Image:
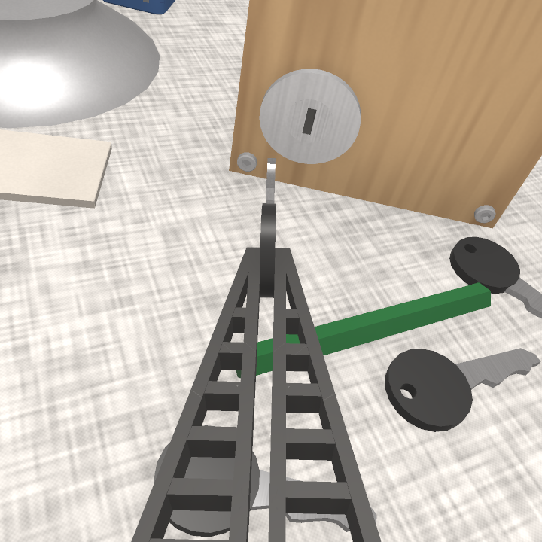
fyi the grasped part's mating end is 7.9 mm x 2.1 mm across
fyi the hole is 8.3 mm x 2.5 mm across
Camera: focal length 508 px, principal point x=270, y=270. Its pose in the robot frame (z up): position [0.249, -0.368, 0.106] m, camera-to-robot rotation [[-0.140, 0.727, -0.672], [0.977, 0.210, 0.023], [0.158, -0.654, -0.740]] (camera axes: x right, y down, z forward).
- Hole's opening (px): x=309, y=121
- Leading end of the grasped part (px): x=271, y=161
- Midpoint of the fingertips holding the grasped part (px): x=268, y=255
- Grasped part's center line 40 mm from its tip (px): x=267, y=266
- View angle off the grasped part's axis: 34 deg
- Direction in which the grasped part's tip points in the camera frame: [0.02, -0.72, 0.69]
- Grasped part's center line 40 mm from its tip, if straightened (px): x=246, y=267
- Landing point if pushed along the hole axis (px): x=278, y=131
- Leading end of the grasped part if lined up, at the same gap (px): x=304, y=152

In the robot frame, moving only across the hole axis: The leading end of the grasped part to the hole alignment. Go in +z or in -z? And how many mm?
+z, 5.1 mm

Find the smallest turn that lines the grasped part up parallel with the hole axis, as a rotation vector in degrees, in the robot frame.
[0, 2, -7]

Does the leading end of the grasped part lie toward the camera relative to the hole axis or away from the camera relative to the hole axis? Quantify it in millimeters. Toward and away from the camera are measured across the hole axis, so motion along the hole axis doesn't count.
Away, 5.0 mm

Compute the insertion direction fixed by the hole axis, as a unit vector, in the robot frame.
[-1.00, 0.00, 0.00]

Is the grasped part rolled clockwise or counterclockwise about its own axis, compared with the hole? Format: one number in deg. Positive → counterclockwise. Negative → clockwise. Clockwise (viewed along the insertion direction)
9

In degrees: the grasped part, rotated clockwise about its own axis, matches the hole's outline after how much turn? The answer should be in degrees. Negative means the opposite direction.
9

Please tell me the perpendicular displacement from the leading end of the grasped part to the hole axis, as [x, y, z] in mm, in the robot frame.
[0.0, 8.0, 5.1]

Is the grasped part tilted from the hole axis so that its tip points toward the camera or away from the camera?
Away

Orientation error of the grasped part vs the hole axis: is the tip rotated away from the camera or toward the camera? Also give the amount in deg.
Away, 2 deg
